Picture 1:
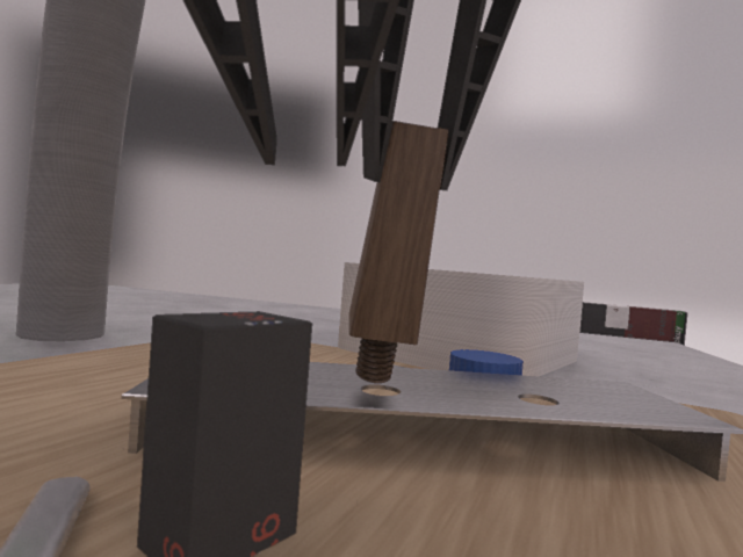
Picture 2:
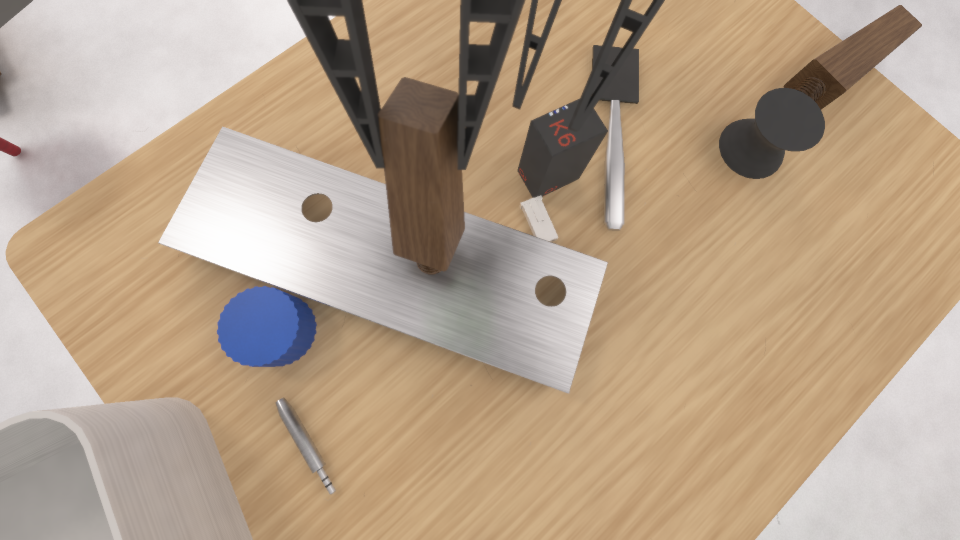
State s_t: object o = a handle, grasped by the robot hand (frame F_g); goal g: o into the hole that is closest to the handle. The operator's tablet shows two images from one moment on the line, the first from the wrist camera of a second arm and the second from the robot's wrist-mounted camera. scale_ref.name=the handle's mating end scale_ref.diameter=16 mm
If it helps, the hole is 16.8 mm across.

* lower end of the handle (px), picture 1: [373, 374]
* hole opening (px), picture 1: [380, 390]
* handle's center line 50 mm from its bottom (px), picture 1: [393, 262]
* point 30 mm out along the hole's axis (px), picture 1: [386, 317]
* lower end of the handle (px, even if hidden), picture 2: [431, 261]
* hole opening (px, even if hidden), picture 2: [432, 248]
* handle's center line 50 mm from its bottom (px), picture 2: [426, 204]
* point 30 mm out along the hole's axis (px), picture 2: [427, 231]
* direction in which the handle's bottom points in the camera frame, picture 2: [-0.06, 0.46, 0.88]
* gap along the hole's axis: 4 mm
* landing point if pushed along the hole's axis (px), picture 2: [432, 263]
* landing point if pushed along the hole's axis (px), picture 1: [372, 384]

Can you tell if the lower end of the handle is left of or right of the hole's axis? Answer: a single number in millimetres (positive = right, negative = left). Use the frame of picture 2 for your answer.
-2

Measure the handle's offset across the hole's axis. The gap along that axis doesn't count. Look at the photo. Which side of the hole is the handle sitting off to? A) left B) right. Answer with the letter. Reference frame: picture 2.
A

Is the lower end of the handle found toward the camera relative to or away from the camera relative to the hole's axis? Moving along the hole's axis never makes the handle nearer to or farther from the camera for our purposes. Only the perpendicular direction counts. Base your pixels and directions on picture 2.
toward

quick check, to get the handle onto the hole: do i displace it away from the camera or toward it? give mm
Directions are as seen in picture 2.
away from the camera, 8 mm

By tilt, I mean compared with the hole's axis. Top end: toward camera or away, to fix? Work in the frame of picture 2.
toward

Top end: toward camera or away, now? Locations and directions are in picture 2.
away

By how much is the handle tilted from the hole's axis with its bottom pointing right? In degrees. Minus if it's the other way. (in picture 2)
-5.9

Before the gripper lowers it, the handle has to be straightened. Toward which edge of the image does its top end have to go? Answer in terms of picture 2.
Left

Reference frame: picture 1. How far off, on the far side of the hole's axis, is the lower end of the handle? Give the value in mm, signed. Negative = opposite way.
7

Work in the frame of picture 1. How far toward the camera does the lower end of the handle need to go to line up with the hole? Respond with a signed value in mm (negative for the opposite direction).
7
